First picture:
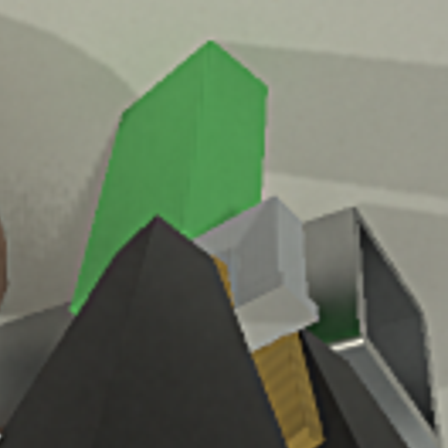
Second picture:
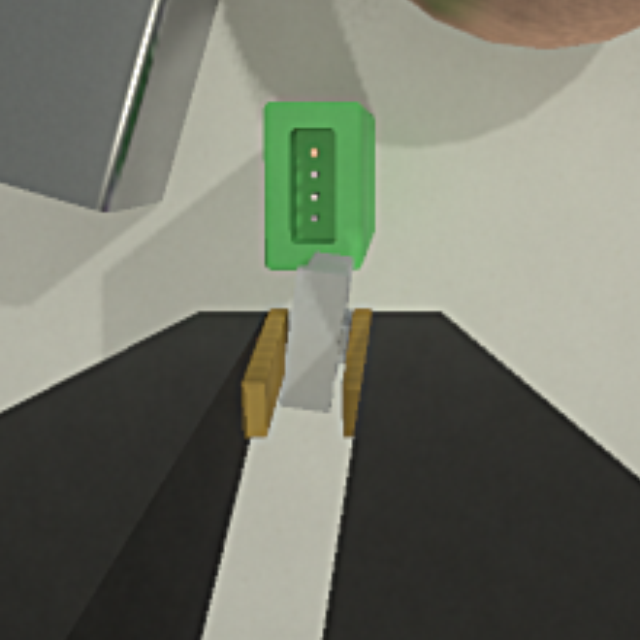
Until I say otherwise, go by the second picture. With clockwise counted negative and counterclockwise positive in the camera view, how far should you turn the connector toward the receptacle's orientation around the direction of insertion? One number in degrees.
+8°
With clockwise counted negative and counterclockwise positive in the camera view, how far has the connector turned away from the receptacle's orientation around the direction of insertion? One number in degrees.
-8°
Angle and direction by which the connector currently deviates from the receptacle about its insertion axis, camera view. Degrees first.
8° clockwise
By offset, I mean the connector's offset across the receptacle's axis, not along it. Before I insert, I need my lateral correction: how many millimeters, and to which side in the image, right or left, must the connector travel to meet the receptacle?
2 mm, left
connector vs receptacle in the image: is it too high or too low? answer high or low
low
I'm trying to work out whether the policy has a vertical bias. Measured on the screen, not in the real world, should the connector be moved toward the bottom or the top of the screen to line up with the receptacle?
Top
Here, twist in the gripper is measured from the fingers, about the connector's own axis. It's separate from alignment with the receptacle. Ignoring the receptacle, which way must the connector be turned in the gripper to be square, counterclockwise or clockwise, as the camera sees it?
It must be turned counterclockwise in the gripper.
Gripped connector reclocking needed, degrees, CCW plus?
+8°
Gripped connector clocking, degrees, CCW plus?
-8°
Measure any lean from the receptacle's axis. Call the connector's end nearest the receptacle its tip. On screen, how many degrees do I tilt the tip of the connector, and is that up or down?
3°, down
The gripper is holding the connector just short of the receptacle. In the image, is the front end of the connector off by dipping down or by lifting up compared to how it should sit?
up
